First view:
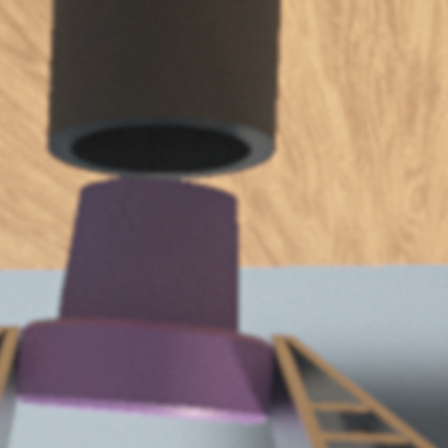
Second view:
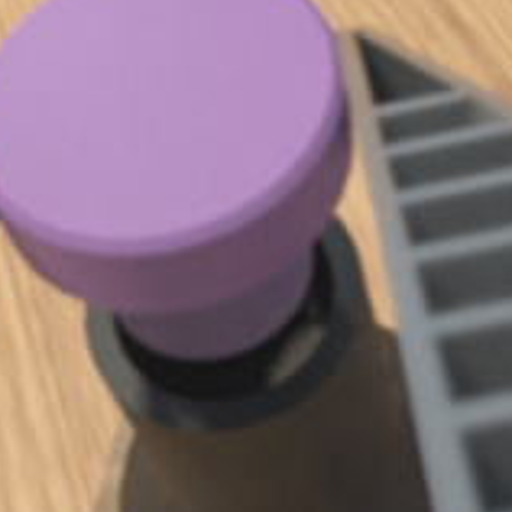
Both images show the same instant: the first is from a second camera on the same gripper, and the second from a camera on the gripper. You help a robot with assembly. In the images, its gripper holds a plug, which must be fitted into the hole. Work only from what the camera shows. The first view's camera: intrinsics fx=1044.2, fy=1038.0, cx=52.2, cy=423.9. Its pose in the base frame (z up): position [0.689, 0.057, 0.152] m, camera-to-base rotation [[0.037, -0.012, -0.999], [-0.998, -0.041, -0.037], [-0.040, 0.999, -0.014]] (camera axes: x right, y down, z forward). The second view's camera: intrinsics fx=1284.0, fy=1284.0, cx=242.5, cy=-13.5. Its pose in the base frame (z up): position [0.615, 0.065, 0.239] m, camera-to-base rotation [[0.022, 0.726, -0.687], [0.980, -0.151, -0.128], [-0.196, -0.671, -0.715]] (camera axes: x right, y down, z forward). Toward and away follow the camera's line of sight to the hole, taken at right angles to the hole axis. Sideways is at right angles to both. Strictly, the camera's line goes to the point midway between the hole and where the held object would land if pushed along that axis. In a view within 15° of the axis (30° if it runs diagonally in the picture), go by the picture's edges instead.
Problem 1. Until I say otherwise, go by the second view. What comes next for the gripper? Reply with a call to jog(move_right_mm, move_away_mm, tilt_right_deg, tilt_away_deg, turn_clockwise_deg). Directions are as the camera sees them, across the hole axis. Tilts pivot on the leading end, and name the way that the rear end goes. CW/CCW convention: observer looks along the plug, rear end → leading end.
jog(0.1, 0.0, -3, 0, 0)

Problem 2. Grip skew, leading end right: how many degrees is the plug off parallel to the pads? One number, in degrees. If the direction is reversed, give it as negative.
-3
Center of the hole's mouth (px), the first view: [159, 151]
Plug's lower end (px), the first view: [158, 196]
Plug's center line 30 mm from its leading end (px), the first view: [140, 401]
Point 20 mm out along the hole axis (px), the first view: [154, 287]
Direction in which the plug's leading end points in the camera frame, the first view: [0.08, -1.00, -0.01]
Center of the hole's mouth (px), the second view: [222, 293]
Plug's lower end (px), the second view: [209, 264]
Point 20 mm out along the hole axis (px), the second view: [182, 198]
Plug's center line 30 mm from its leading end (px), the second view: [155, 95]
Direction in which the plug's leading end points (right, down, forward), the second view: [0.15, 0.69, 0.70]
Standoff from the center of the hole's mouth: 0.007 m
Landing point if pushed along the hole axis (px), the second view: [221, 293]
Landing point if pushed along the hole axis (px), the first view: [160, 151]
